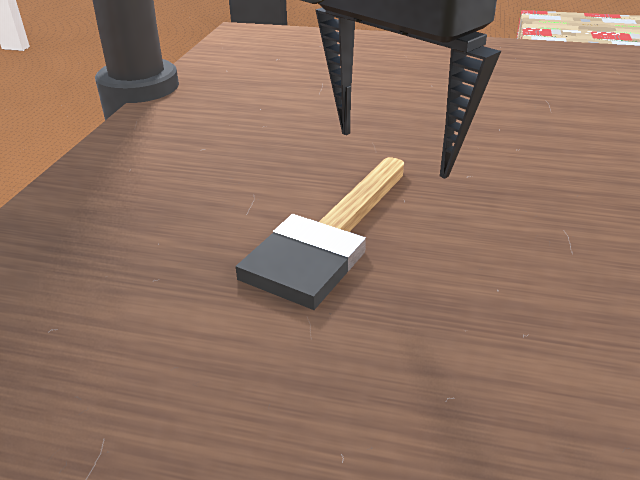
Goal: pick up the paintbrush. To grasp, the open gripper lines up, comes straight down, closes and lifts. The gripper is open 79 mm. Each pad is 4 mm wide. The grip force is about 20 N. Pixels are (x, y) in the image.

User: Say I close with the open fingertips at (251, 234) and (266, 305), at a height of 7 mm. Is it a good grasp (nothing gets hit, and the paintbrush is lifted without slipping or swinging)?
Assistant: No
